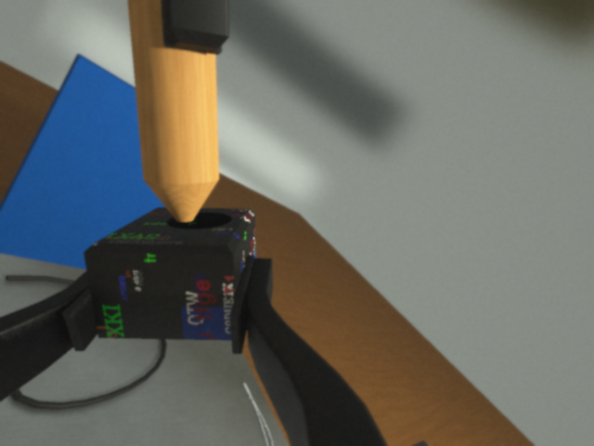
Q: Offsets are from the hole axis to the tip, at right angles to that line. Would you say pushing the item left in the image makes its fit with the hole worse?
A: Yes
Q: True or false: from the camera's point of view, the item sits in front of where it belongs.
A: True
